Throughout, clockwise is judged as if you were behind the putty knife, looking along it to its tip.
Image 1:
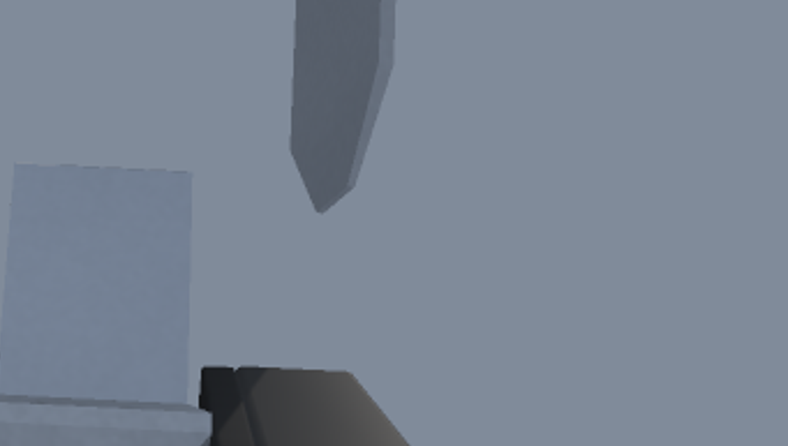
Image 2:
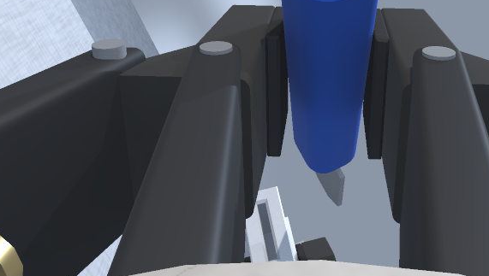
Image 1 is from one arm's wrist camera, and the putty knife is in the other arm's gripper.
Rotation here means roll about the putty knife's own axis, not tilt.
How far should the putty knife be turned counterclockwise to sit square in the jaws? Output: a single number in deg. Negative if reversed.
-29
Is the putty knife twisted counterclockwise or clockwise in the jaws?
Counterclockwise
